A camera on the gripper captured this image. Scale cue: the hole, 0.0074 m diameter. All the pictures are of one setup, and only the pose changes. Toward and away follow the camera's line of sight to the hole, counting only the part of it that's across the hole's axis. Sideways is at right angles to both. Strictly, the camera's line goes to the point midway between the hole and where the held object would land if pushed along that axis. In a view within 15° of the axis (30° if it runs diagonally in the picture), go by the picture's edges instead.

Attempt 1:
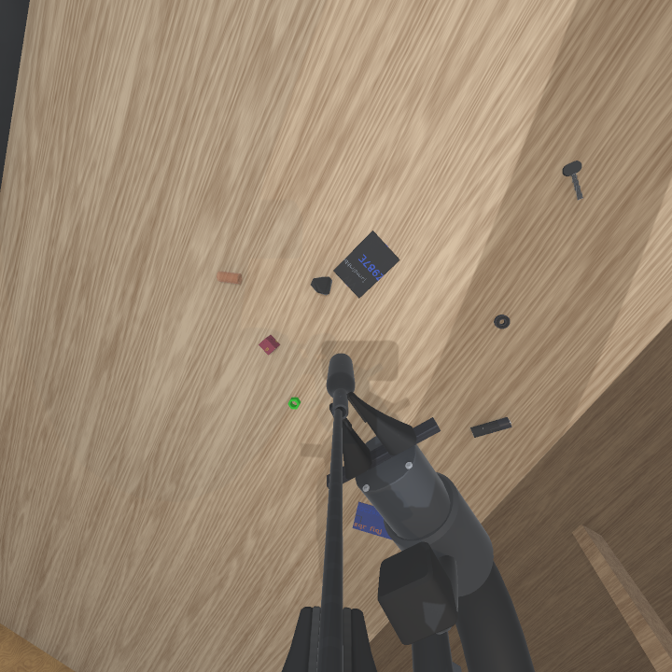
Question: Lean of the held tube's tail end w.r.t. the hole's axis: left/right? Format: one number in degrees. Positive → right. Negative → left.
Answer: 0

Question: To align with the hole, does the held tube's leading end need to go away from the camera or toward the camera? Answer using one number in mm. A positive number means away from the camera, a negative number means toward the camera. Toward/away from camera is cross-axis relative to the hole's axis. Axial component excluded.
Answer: 0.0

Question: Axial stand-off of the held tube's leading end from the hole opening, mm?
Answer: 1.3 mm

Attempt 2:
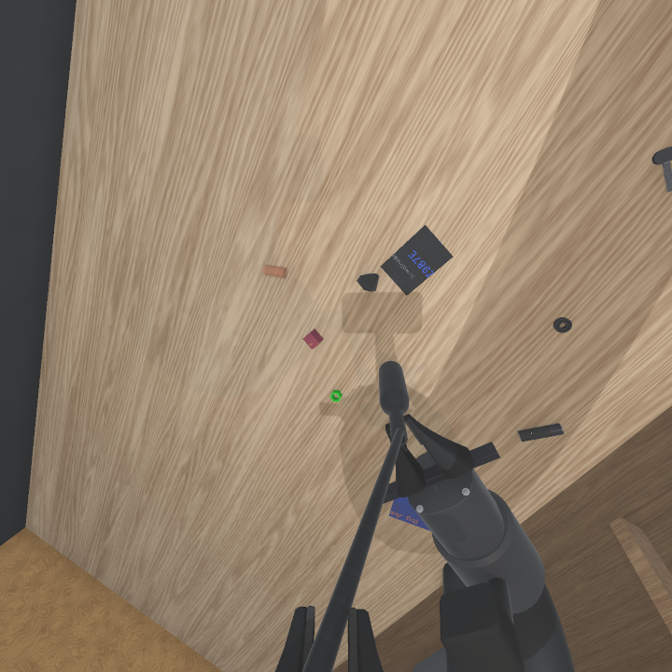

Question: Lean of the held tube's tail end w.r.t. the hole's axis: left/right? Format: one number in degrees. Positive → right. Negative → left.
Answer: -9

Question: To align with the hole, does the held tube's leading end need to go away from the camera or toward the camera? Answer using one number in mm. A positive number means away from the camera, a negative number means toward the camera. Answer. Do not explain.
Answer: +6.5

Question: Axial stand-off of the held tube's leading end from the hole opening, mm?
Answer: 2.5 mm

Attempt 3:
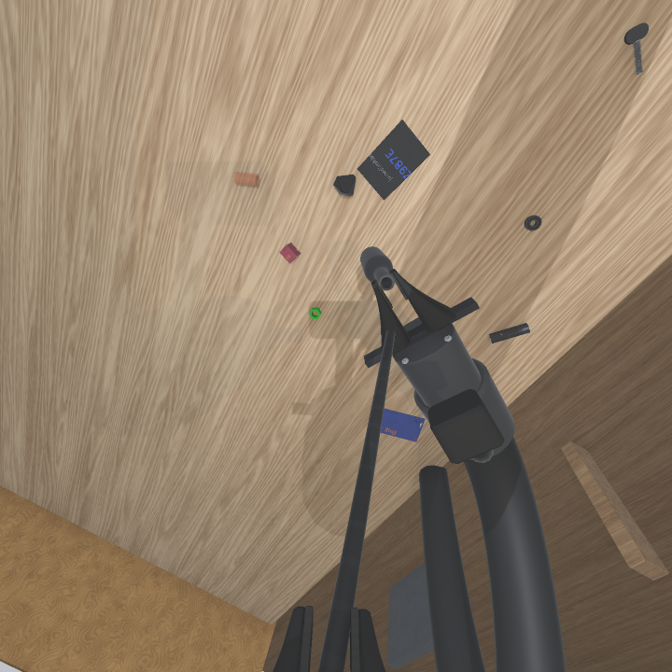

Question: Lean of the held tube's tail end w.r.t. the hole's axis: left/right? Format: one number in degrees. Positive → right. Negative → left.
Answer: -15

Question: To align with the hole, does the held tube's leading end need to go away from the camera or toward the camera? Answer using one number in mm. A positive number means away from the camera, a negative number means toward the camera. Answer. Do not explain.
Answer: -18.7

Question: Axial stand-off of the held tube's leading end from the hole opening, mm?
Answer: Can't tell exactly from nearly end-on: about 20 to 43 mm. A side view would help.
